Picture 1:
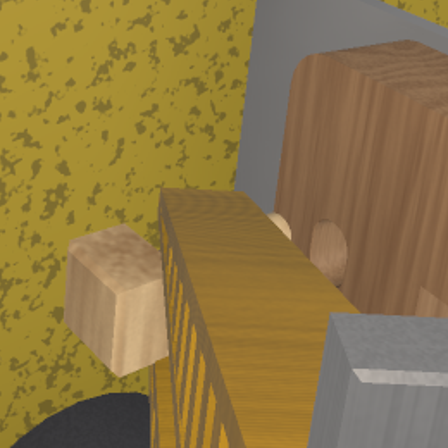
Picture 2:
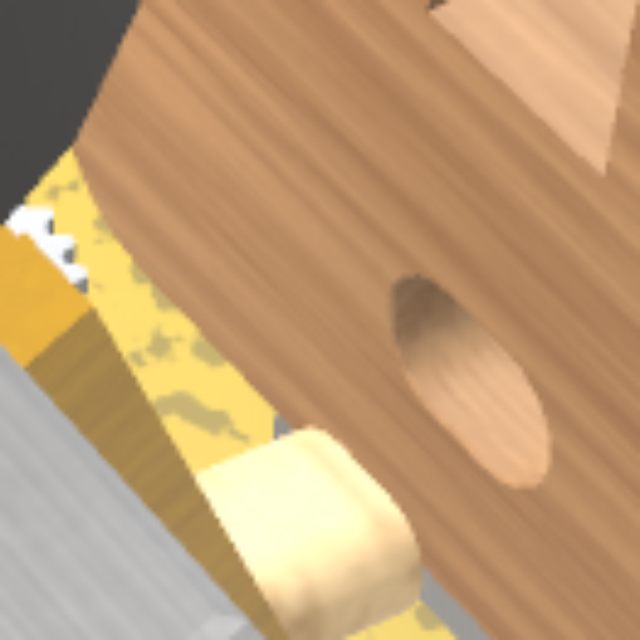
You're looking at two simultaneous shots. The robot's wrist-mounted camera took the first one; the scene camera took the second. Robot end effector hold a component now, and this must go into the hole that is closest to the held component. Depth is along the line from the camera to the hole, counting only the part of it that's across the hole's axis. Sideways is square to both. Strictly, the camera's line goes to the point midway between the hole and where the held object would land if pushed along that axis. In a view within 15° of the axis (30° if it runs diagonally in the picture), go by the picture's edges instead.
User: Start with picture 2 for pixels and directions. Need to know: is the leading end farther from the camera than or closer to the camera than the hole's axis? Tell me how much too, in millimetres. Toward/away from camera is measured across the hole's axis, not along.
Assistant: farther, 5.7 mm
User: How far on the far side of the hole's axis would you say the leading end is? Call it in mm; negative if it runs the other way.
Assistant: 5.7
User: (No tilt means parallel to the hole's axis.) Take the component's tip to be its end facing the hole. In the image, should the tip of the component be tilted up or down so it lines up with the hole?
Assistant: up
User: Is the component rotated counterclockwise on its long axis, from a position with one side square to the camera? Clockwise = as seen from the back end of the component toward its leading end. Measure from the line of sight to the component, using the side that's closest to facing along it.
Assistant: yes
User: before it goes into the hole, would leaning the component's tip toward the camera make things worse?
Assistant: no
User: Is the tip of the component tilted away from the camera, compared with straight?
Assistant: Yes
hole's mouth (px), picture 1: (328, 254)
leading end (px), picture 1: (275, 242)
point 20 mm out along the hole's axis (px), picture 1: (233, 280)
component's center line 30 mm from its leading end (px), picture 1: (138, 291)
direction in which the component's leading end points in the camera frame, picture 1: [0.83, -0.14, 0.54]
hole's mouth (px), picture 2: (467, 381)
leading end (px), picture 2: (353, 519)
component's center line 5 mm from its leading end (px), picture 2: (273, 554)
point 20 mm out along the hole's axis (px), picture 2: (136, 552)
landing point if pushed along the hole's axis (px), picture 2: (451, 468)
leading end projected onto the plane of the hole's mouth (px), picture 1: (303, 234)
